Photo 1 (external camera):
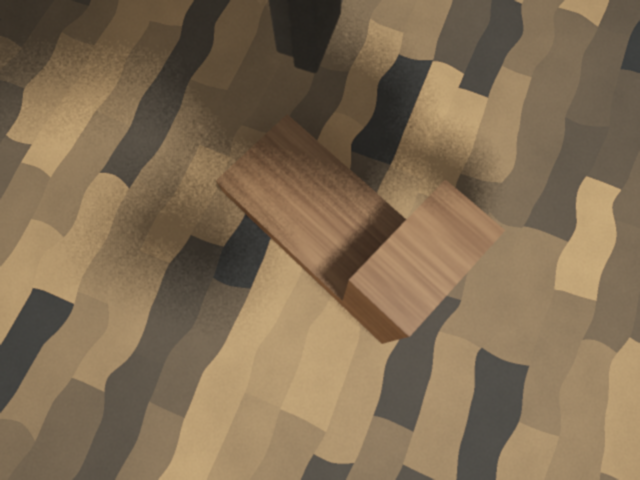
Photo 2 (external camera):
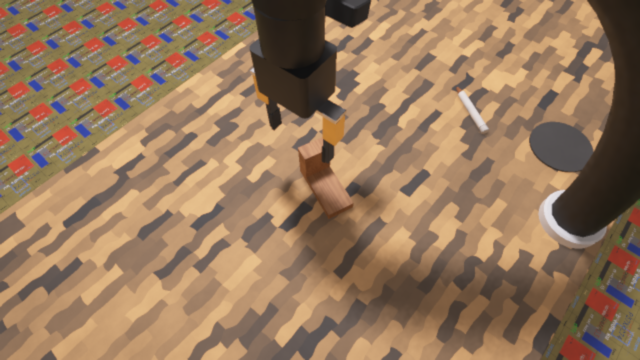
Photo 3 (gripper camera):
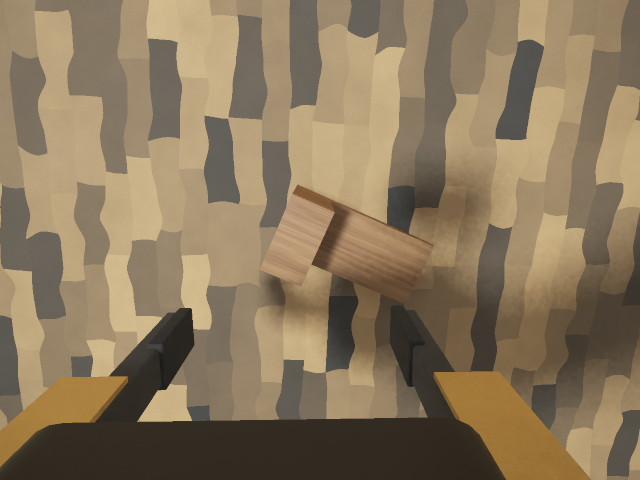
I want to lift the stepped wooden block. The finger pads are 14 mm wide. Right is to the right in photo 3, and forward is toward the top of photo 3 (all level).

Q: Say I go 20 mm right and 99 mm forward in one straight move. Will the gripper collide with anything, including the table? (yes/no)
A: no
